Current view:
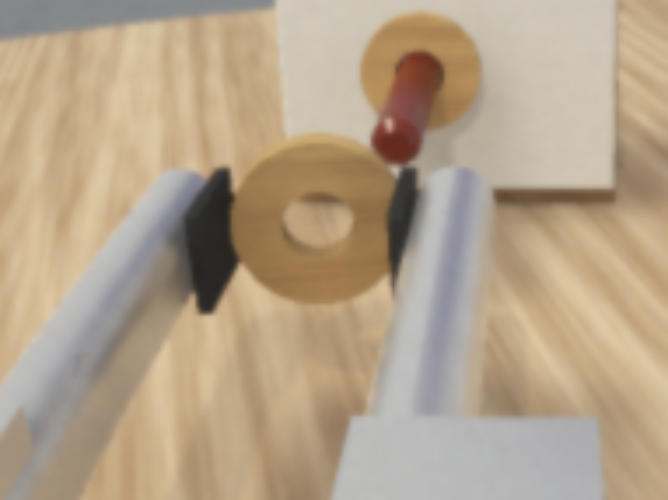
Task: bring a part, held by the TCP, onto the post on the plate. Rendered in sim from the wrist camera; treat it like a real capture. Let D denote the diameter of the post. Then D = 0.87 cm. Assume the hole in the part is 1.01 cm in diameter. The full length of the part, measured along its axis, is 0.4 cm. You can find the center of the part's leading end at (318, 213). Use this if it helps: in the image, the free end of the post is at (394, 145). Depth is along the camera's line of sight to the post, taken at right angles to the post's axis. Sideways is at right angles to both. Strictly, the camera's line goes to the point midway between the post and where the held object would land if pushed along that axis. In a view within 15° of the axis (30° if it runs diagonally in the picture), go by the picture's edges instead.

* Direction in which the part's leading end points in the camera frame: [-0.16, -0.41, 0.90]
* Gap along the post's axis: 32.5 mm
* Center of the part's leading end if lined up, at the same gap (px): (367, 225)
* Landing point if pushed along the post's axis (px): (353, 136)
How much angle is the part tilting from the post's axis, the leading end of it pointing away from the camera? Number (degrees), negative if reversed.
4
